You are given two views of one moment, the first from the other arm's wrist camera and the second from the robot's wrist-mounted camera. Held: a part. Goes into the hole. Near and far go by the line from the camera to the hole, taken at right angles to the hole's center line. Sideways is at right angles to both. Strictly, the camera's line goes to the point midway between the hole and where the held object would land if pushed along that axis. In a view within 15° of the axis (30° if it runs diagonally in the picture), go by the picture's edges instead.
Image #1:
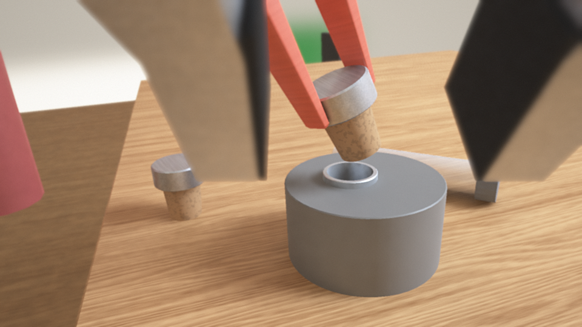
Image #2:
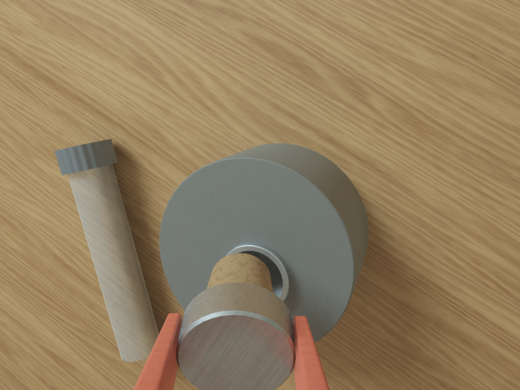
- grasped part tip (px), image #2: [240, 278]
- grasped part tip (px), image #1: [360, 149]
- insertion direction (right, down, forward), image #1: [0.05, 0.93, 0.37]
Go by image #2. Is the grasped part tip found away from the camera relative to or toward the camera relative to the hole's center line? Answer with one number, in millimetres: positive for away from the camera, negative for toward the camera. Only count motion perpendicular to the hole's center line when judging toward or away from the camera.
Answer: -7.0
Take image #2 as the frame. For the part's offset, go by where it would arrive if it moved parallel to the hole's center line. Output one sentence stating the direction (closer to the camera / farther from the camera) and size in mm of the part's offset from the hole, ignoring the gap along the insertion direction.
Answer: The part is 7.0 mm closer to the camera.
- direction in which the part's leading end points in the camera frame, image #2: [0.01, -0.44, 0.90]
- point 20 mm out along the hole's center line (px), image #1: [350, 140]
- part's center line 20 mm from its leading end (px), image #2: [238, 309]
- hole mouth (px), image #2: [253, 280]
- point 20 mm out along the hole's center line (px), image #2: [236, 299]
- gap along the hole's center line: 16.6 mm
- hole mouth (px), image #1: [349, 171]
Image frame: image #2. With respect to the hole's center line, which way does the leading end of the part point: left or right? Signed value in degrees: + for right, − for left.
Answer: -23
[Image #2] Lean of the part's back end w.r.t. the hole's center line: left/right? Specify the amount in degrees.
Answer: 23° right
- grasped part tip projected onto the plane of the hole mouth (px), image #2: [254, 263]
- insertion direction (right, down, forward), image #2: [0.35, -0.24, 0.90]
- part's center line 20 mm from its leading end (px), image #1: [348, 121]
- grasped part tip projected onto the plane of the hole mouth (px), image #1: [360, 174]
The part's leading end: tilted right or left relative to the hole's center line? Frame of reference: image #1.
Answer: right
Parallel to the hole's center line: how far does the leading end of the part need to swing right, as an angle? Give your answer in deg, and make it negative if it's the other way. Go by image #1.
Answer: -21
